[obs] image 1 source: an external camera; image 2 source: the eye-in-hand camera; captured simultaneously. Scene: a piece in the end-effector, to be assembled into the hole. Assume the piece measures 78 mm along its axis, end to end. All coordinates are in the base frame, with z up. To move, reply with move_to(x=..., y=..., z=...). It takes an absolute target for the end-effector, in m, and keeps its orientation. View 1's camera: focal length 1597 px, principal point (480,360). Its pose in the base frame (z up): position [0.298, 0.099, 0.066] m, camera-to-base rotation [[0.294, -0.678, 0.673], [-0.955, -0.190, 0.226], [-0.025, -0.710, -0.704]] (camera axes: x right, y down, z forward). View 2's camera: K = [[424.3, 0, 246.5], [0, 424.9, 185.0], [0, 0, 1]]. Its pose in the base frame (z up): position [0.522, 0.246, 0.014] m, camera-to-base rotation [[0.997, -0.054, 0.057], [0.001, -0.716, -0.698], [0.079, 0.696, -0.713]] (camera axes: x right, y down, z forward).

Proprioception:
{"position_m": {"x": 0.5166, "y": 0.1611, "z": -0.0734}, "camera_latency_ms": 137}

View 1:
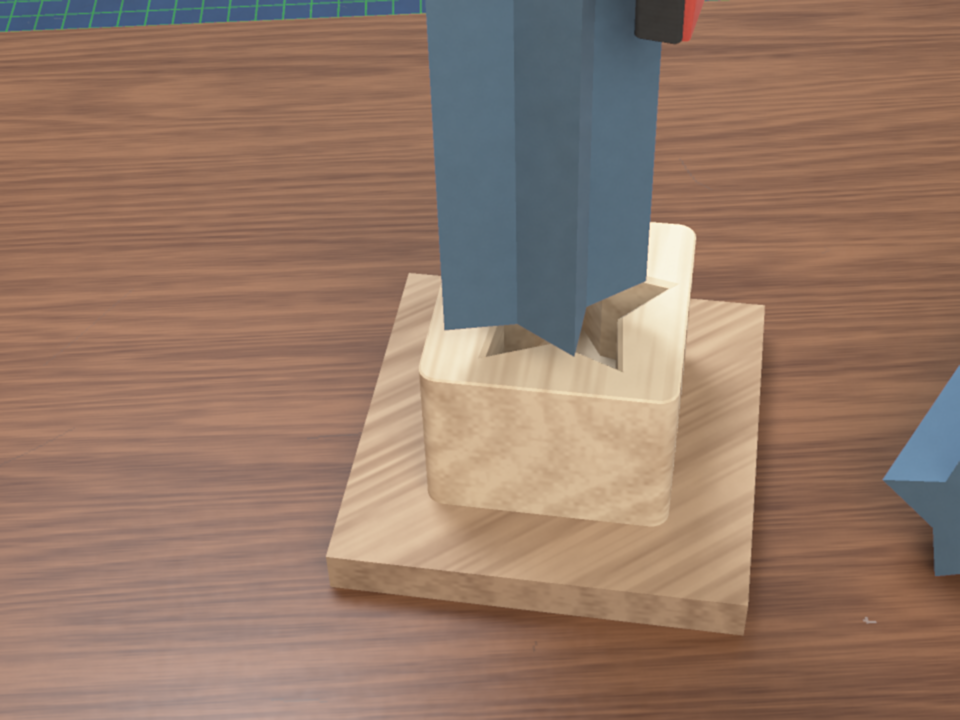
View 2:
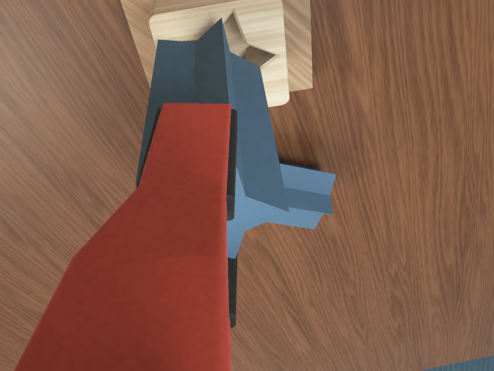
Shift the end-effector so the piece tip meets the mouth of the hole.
move_to(x=0.5242, y=0.1575, z=-0.0830)
